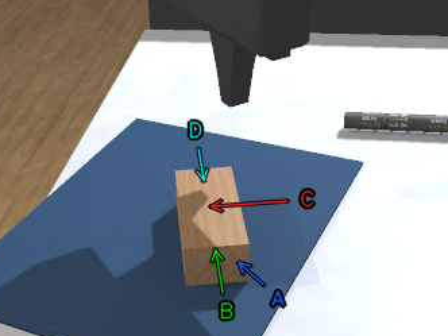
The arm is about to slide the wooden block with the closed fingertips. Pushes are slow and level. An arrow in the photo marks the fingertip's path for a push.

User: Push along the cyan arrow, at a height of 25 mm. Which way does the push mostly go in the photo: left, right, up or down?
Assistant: down

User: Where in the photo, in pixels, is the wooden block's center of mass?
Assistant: [209, 222]

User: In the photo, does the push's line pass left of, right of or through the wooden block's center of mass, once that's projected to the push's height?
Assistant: Through it

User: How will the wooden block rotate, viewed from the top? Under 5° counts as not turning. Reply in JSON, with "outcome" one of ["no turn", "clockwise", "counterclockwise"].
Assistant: {"outcome": "no turn"}
